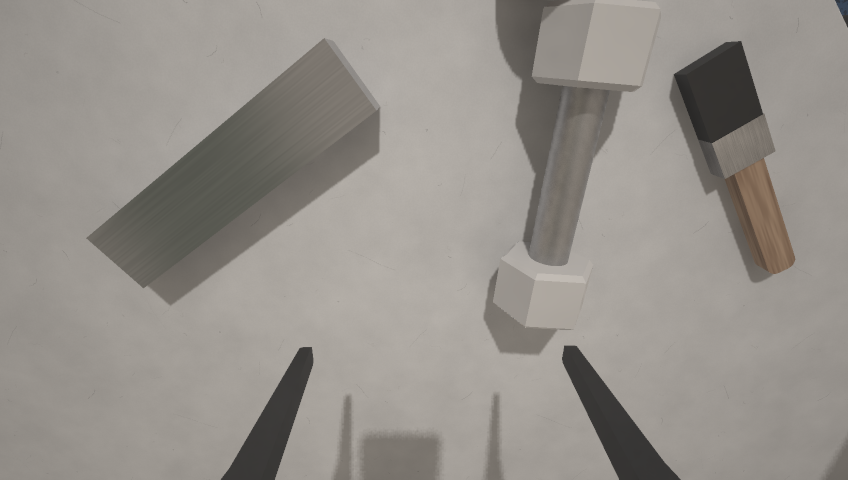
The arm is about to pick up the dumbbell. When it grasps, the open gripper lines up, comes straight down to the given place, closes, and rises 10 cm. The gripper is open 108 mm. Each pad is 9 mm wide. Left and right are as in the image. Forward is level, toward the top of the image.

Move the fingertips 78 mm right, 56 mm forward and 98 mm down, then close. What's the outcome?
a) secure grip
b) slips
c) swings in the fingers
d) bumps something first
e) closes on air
a
